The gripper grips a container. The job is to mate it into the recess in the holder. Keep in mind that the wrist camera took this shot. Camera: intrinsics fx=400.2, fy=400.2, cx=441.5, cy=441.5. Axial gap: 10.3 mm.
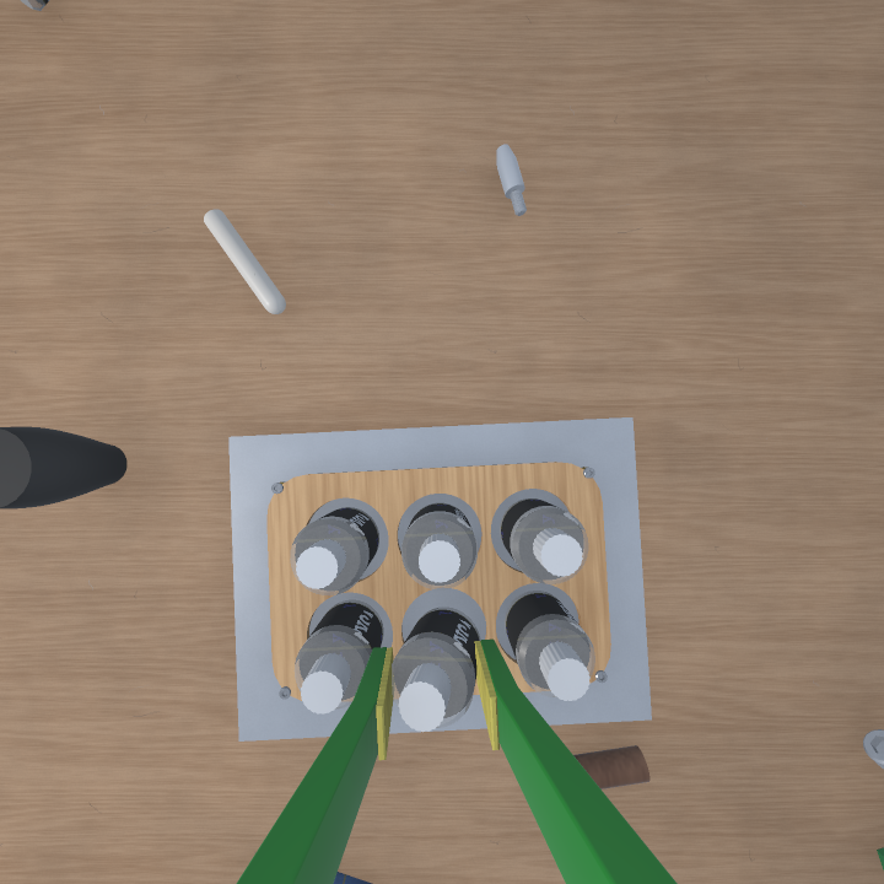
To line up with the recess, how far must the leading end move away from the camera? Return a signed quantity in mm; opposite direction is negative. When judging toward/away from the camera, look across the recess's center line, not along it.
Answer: 0

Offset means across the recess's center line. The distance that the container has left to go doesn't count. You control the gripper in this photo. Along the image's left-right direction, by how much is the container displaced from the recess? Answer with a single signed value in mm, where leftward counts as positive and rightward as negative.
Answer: -1 mm

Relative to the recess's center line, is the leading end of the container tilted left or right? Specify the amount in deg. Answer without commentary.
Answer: Right, 10 degrees

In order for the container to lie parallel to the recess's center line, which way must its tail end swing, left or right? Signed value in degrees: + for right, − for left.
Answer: +10

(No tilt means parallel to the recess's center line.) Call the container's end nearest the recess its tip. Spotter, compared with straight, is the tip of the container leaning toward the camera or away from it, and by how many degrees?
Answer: Away from the camera, 3°

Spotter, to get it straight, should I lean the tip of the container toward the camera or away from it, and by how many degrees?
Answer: Toward the camera, 3°
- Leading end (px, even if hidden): (446, 640)
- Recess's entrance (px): (444, 631)
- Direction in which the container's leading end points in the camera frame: [0.17, 0.08, 0.98]
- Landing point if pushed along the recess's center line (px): (446, 630)
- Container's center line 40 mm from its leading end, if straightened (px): (448, 700)
